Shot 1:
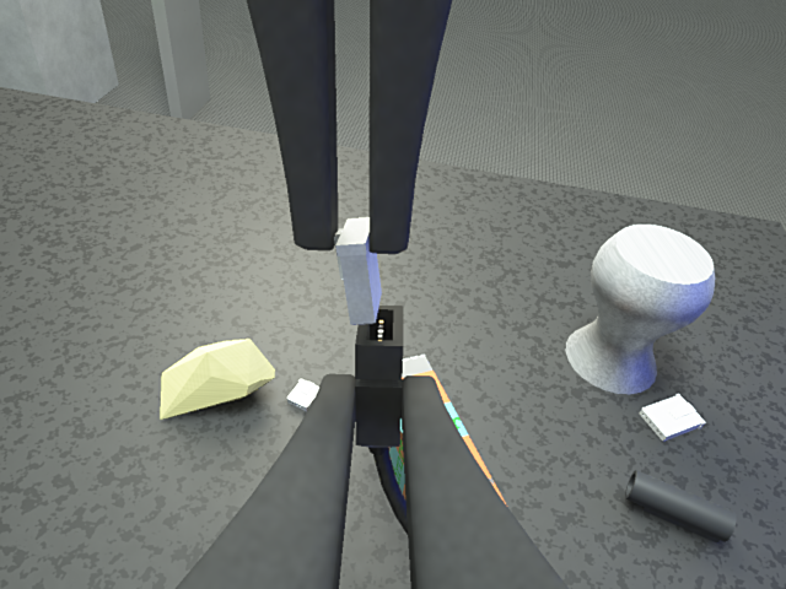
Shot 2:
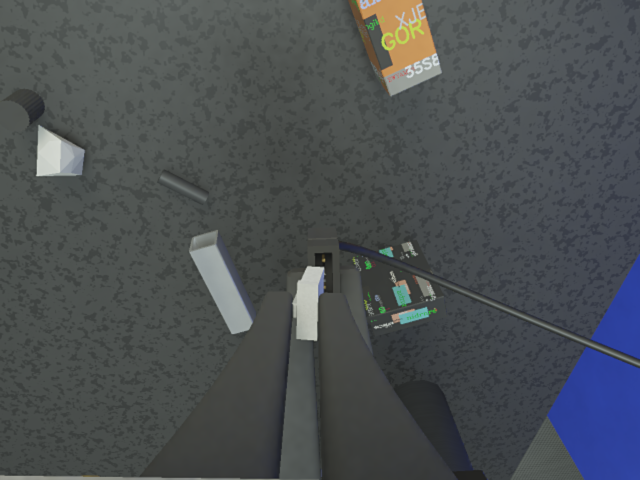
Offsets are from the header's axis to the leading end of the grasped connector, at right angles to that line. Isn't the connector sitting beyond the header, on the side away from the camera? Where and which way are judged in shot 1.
No
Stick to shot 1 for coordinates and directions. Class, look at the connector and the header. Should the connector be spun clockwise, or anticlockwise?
anticlockwise
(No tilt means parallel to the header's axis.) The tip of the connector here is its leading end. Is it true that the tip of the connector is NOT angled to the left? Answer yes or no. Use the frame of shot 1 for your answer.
yes
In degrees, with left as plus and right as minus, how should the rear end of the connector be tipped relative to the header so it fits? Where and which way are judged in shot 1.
-8°
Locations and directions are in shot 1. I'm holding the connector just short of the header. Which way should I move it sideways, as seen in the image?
Right.
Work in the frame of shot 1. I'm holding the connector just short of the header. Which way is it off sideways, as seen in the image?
Left.
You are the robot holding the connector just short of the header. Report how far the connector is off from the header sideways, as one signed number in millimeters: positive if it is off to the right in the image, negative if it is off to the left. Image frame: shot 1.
-2.7 mm
